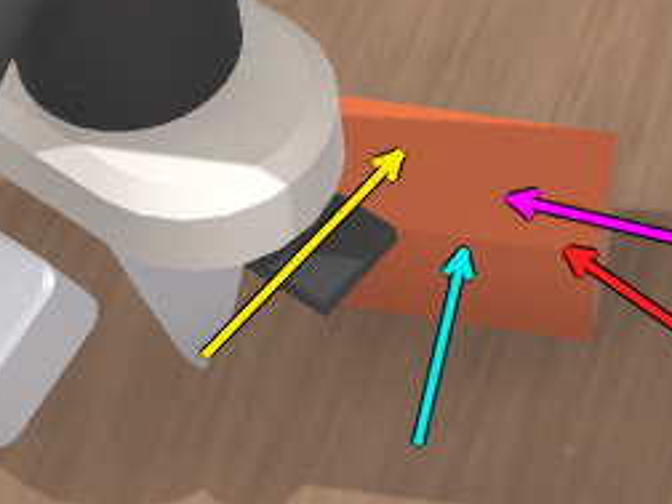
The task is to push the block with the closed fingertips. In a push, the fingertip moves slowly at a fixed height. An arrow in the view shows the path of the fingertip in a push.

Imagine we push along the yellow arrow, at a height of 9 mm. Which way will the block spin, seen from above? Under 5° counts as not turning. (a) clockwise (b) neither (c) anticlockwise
a
